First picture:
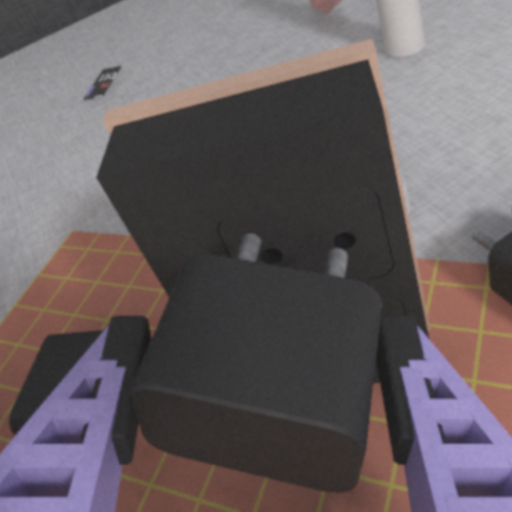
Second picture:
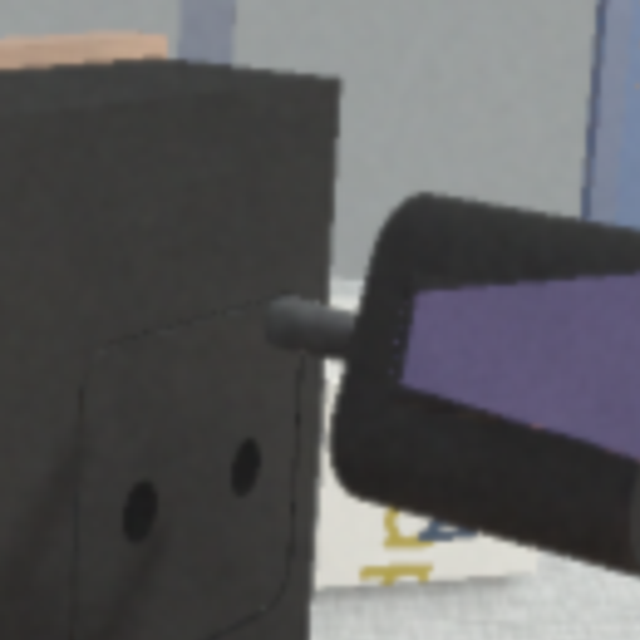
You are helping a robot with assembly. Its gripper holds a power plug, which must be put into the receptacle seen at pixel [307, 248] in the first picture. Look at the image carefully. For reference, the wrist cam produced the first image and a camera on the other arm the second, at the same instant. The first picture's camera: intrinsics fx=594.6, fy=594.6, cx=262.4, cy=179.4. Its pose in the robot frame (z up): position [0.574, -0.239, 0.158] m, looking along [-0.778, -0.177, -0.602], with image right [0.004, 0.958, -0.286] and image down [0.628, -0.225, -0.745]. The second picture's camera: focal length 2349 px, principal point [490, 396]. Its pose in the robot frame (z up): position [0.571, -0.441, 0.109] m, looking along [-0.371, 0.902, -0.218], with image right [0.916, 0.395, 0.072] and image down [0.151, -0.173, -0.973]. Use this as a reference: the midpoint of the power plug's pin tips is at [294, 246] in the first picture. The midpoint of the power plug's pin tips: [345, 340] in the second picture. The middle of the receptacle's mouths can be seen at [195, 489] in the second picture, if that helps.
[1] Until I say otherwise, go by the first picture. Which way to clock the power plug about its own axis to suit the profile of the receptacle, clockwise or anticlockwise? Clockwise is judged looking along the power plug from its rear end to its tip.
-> Anticlockwise
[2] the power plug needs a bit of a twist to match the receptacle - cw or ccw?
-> ccw
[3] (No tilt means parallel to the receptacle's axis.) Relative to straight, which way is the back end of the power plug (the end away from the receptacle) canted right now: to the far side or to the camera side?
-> Far side
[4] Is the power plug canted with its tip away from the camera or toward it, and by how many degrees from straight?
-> Tip toward the camera, 2.7°
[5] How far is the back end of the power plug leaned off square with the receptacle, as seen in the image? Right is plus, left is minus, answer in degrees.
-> -13.7°
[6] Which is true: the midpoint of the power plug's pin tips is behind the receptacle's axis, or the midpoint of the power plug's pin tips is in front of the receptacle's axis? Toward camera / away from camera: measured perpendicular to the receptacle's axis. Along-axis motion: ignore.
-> In front
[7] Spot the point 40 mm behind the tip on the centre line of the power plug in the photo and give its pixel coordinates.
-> [250, 420]
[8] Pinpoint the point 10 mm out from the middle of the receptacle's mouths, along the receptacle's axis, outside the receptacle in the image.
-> [310, 278]
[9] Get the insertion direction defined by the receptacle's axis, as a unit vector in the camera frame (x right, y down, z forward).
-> [0.00, -0.63, 0.78]
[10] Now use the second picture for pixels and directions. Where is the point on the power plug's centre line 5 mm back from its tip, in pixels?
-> [388, 350]
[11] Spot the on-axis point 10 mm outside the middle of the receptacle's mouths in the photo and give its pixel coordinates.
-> [291, 507]
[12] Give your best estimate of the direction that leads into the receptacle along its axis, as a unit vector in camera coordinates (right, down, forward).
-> [-0.92, -0.15, 0.37]
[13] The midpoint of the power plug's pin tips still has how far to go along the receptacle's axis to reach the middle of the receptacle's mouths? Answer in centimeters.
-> 1.4 cm
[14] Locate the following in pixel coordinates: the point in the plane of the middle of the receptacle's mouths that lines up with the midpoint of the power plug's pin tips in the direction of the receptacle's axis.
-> [203, 318]
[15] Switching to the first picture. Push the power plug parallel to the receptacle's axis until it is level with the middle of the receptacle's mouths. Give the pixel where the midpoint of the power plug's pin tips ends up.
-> [292, 202]
